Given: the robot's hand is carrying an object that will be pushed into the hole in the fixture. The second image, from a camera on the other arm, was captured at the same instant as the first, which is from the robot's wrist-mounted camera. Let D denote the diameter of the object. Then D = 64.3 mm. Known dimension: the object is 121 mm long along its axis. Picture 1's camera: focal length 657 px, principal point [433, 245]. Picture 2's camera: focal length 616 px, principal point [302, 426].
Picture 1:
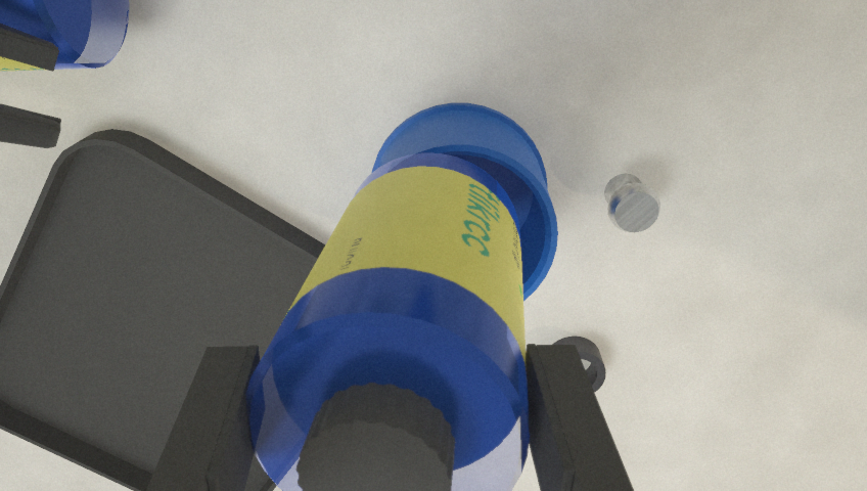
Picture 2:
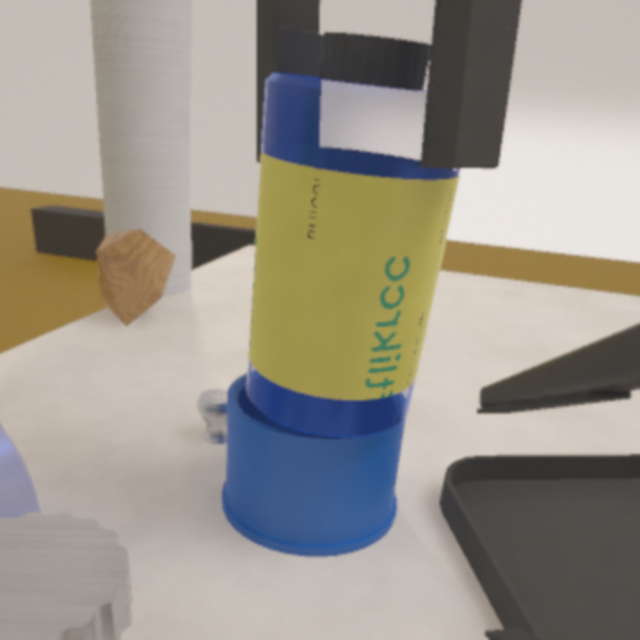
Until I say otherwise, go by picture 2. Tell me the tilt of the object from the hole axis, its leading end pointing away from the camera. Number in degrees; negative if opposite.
+3

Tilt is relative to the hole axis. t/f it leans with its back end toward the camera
true

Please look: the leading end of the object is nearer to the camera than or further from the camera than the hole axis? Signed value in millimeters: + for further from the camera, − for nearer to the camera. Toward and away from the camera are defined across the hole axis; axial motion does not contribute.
-9.6
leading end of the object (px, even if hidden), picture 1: [432, 234]
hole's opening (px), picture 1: [458, 239]
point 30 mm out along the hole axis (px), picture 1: [459, 278]
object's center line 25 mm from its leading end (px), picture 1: [424, 266]
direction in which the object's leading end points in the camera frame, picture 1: [0.10, -0.44, 0.89]
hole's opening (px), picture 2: [317, 395]
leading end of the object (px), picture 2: [327, 397]
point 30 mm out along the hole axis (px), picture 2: [322, 325]
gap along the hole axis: 4.0 mm
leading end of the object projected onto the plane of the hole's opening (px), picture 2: [326, 406]
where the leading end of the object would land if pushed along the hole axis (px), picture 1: [432, 230]

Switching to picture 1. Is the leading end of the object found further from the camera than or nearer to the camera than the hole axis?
nearer

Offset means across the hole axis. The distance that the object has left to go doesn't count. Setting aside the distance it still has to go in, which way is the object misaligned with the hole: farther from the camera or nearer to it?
Nearer

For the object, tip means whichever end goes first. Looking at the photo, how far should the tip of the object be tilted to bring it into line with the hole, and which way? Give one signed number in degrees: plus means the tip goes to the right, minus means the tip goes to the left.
-4°

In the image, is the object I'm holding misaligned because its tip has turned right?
Yes

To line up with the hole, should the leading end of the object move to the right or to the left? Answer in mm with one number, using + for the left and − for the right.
-9.9

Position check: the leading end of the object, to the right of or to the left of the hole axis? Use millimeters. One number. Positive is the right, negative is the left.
-9.9
